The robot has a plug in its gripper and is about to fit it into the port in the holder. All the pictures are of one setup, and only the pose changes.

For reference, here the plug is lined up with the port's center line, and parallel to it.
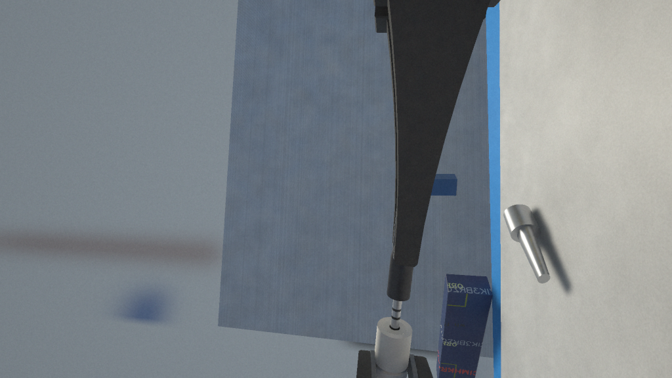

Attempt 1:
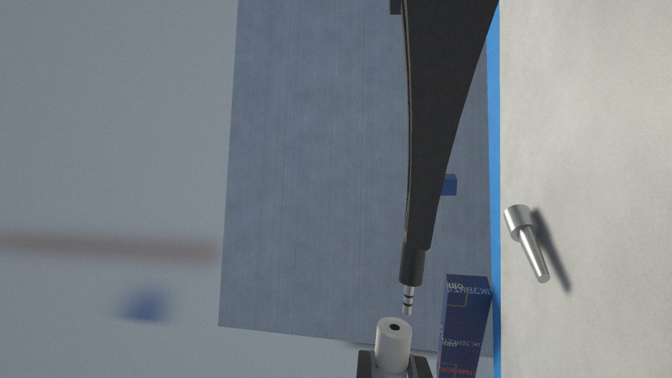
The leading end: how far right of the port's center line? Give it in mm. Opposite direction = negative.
4.0
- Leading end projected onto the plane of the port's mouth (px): (404,329)
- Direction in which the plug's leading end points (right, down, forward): [-0.06, 0.98, 0.17]

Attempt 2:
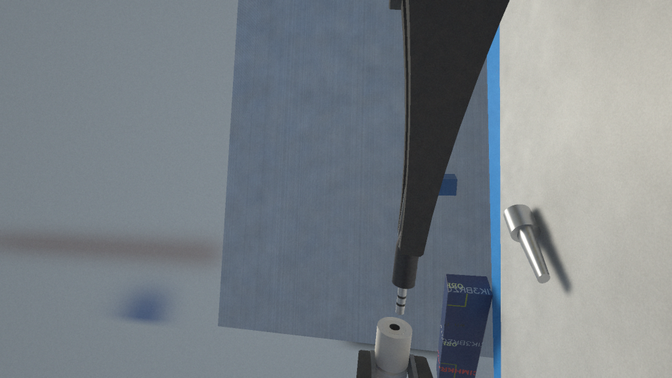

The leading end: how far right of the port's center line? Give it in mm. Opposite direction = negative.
1.3
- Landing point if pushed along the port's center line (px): (398,323)
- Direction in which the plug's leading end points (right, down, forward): [-0.05, 0.97, 0.24]

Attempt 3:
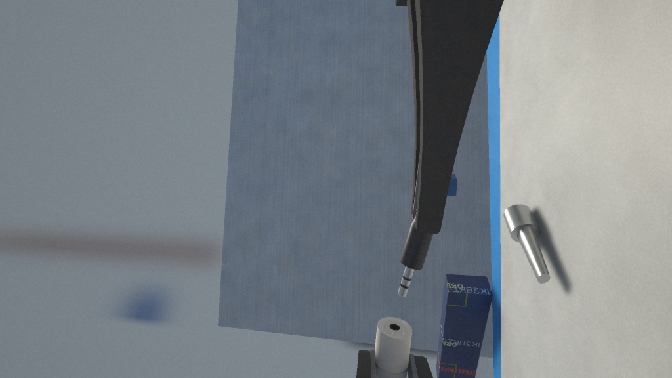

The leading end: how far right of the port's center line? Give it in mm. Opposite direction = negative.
1.3
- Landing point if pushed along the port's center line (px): (398,322)
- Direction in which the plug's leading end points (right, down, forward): [-0.23, 0.95, 0.19]

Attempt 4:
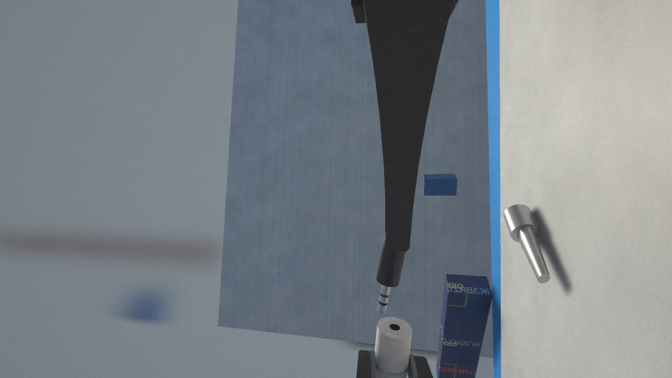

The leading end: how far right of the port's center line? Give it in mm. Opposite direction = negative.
-6.0
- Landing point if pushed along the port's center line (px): (379,324)
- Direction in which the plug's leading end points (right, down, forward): [-0.15, 0.97, 0.21]

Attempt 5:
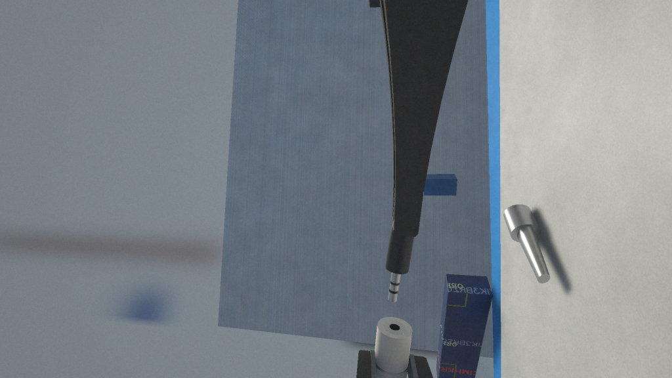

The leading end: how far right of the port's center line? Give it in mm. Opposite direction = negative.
-2.1
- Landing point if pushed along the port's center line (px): (389,325)
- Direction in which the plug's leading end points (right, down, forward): [-0.10, 0.97, 0.20]

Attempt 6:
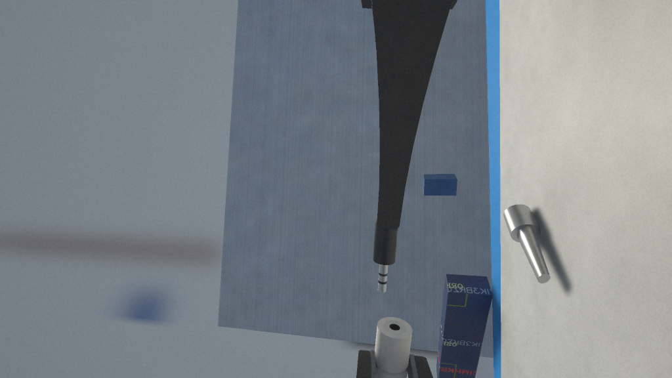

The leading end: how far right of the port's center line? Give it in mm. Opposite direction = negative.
-6.6
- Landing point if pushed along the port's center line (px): (379,315)
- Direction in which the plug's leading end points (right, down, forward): [-0.03, 0.98, 0.20]

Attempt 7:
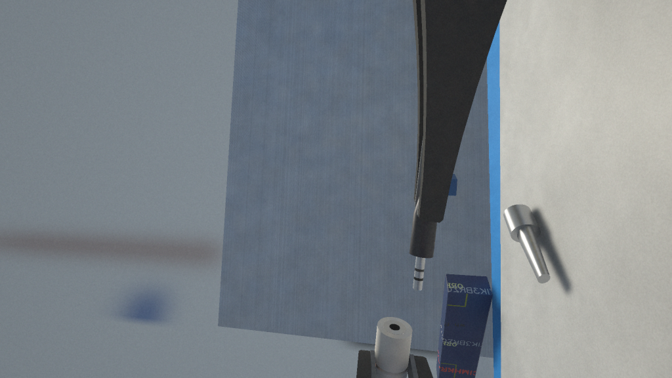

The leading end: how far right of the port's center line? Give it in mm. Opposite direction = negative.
6.9
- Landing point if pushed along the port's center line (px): (412,329)
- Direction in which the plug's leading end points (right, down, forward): [-0.09, 0.99, 0.06]
